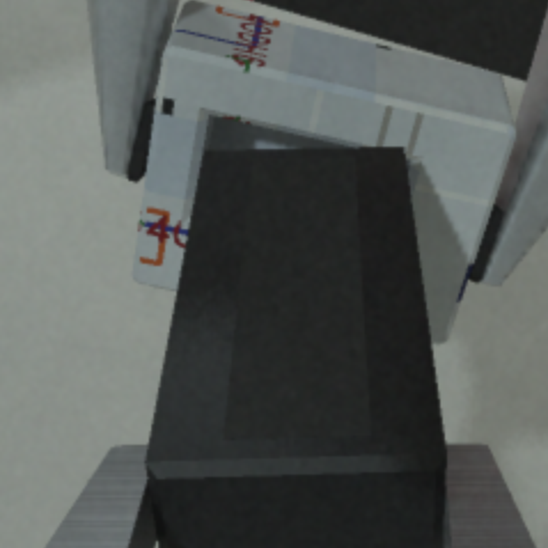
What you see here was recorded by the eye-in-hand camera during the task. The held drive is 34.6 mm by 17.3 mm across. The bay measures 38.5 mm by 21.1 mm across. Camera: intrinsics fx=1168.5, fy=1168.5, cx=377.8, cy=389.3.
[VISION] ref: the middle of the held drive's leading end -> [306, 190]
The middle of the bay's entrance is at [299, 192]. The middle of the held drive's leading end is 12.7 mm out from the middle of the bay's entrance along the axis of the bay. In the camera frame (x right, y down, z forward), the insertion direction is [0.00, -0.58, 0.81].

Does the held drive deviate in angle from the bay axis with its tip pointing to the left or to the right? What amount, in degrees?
Left, 2.2°
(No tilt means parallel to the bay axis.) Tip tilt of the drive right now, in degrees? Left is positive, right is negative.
+2.2°
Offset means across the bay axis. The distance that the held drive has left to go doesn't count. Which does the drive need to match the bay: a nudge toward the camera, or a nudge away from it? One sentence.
It needs a nudge away from the camera.
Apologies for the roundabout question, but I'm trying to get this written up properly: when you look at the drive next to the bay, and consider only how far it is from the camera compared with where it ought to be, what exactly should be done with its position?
Move it farther from the camera
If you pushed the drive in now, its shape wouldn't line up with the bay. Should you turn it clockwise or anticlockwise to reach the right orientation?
Turn it clockwise.
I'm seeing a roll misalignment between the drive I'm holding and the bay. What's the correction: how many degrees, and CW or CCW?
14.0° CW
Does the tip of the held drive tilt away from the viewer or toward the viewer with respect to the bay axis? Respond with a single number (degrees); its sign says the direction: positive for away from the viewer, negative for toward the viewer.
-0.2
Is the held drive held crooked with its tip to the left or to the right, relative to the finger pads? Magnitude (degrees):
Left, 2.1°
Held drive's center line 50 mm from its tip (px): [303, 348]
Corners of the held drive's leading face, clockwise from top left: [212, 154], [395, 150], [395, 224], [219, 228]
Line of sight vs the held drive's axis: 26.5°
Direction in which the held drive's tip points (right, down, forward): [-0.04, -0.59, 0.81]
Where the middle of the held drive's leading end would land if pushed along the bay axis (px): [309, 160]
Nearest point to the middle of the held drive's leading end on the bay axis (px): [296, 223]
